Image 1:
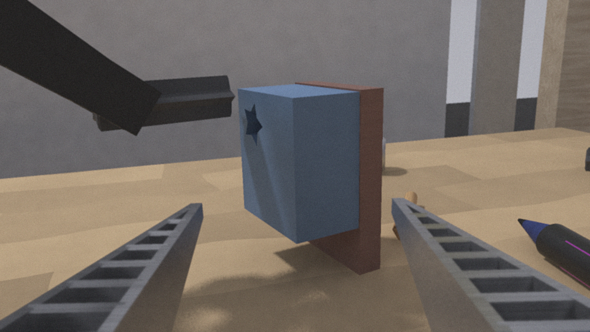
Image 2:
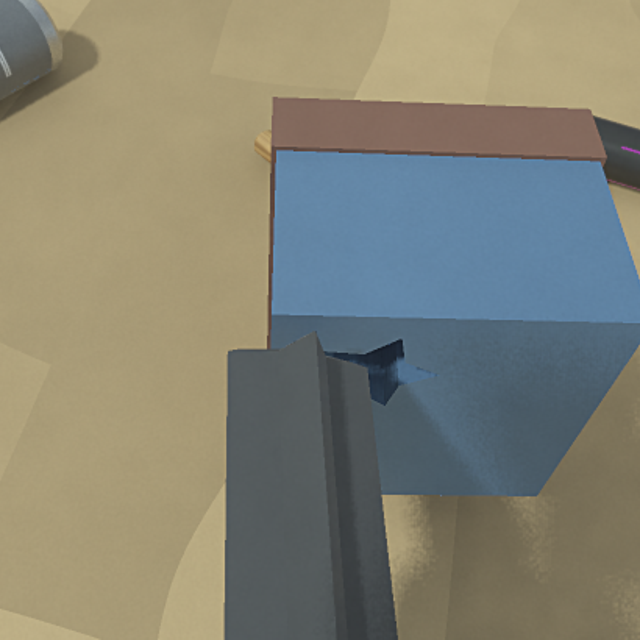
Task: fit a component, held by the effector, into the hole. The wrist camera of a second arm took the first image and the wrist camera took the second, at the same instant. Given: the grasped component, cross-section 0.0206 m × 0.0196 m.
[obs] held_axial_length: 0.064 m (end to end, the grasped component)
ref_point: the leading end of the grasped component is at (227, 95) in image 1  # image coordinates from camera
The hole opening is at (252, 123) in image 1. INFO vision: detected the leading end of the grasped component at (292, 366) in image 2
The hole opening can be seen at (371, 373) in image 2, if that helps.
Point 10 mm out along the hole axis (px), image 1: (234, 126)
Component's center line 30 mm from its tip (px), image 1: (169, 101)
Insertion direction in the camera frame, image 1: [0.87, -0.15, 0.47]
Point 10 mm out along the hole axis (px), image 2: (375, 429)
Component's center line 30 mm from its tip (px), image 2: (301, 579)
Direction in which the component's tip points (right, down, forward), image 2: [-0.06, -0.78, 0.63]
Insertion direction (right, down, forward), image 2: [-0.01, -0.78, 0.63]
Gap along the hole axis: 0.0069 m
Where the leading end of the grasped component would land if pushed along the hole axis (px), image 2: (292, 326)
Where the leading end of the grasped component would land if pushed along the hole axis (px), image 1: (240, 94)
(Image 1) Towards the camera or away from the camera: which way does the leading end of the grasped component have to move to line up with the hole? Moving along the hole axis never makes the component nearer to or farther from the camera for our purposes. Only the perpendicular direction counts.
Towards
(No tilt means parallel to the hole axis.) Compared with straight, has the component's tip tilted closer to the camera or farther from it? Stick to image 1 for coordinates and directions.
Farther from the camera.
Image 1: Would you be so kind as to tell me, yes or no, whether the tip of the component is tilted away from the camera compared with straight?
Yes
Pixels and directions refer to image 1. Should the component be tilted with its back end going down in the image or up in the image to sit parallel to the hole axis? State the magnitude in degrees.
0 deg
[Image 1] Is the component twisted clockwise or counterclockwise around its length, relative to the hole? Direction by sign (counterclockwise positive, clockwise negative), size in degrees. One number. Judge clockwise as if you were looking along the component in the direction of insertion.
3
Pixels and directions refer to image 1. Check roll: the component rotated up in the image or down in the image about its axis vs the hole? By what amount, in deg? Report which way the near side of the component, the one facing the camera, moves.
Up, 3 deg
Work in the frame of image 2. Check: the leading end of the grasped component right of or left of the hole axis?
Left
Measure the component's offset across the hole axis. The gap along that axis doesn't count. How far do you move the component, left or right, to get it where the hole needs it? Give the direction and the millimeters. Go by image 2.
12.2 mm right
